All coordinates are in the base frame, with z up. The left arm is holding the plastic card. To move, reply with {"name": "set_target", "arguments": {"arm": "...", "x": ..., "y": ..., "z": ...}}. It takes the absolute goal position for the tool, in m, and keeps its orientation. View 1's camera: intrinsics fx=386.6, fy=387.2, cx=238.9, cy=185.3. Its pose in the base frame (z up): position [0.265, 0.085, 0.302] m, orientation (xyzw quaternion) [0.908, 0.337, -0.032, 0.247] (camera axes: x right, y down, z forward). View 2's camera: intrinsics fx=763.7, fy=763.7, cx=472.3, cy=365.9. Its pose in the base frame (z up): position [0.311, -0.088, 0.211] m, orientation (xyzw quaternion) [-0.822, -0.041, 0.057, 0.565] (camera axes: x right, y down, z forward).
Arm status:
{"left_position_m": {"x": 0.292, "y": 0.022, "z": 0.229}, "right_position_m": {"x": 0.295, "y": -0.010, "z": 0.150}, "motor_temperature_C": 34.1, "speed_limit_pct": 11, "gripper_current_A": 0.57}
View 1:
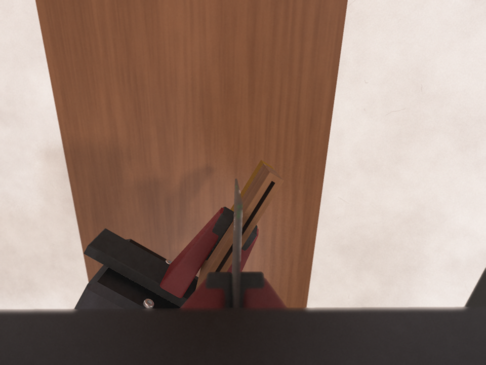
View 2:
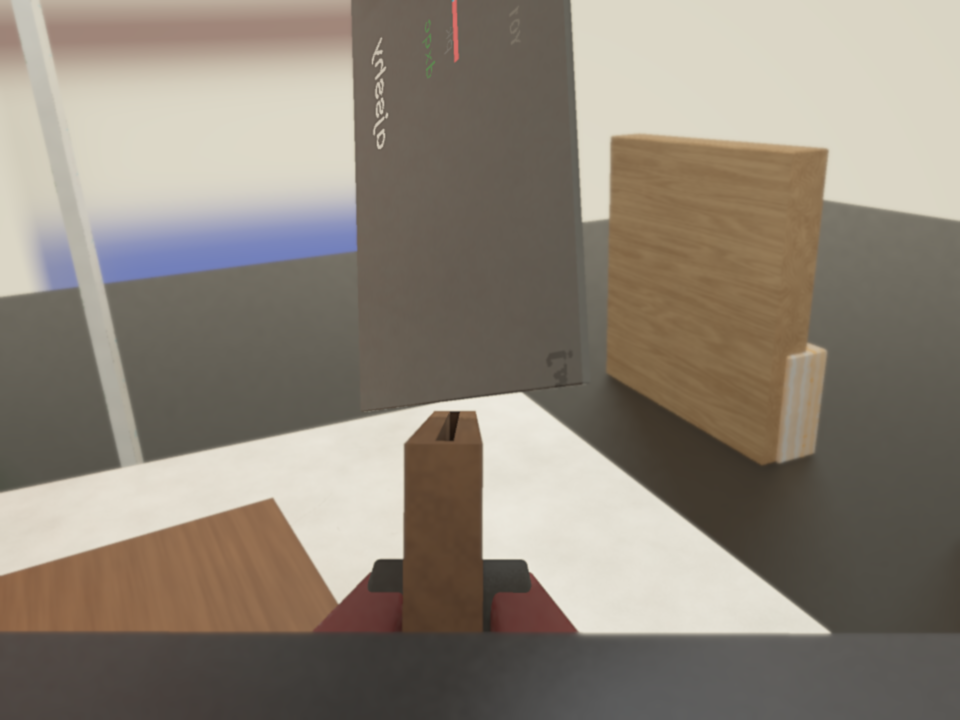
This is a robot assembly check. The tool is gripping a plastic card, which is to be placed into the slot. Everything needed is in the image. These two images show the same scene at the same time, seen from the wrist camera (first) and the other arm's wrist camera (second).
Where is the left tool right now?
{"x": 0.292, "y": 0.022, "z": 0.229}

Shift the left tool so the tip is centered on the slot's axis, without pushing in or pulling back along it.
{"name": "set_target", "arguments": {"arm": "left", "x": 0.292, "y": 0.025, "z": 0.228}}
